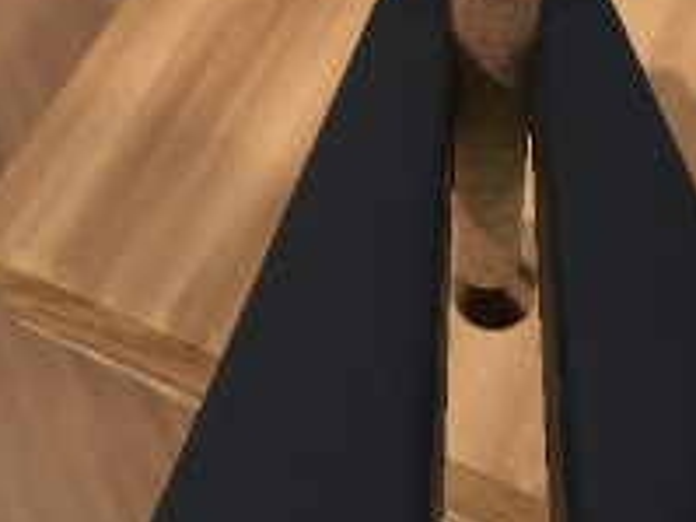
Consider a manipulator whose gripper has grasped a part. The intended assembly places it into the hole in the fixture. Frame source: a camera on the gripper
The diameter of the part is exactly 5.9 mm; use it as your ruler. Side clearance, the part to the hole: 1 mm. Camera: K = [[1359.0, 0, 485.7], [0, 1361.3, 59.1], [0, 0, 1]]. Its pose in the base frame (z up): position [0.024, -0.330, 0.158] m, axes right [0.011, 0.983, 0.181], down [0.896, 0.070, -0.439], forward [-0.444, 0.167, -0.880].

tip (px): (487, 259)
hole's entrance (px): (494, 288)
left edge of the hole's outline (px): (453, 287)
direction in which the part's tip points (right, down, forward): [-0.01, 0.56, 0.83]
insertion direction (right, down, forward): [0.00, 0.52, 0.86]
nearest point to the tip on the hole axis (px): (495, 265)
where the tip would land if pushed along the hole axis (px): (487, 282)
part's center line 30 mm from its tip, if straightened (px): (488, 100)
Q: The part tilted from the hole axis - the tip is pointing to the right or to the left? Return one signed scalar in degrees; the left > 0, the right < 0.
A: +1
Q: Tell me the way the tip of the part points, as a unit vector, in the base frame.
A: [0.14, 0.16, -0.98]
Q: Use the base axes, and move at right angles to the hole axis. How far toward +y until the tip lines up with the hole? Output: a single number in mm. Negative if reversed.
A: +0.7
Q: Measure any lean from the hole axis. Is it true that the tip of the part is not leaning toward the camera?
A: No
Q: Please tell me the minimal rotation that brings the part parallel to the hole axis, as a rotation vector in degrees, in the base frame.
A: [1, 3, 1]
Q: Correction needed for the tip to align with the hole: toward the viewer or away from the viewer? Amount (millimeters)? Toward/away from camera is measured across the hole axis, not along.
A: toward, 0.6 mm
